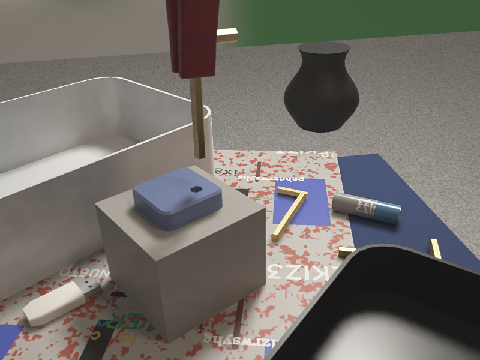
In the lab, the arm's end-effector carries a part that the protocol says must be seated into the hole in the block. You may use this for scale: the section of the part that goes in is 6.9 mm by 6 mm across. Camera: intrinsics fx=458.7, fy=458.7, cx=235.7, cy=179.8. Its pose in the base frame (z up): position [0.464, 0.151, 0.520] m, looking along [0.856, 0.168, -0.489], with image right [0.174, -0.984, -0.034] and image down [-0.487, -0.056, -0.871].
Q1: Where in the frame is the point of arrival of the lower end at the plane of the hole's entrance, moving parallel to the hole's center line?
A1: (202, 186)
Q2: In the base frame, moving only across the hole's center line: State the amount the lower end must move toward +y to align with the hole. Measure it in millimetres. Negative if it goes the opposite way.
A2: 3.2
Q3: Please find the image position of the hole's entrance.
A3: (196, 189)
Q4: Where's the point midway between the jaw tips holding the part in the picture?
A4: (193, 73)
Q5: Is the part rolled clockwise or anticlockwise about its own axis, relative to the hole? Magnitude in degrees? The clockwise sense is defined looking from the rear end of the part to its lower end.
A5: Can't tell exactly from this view: somewhere between 45° clockwise and 7° clockwise. I'd look again from closer, or from another side.
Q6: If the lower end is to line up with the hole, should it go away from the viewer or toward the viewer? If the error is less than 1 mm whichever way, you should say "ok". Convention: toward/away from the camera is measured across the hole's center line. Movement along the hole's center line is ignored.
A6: Toward
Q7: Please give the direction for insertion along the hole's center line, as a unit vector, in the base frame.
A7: [0.00, 0.00, -1.00]
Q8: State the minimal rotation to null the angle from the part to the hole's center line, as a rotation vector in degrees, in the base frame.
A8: [-1, 1, 0]
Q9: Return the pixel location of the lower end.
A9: (200, 156)
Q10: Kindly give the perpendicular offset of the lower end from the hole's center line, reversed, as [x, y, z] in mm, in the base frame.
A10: [-3.3, 3.2, 0.0]
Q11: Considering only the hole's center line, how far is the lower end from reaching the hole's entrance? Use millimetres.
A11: 18.8 mm
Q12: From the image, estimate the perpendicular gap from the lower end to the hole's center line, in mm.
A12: 4.6
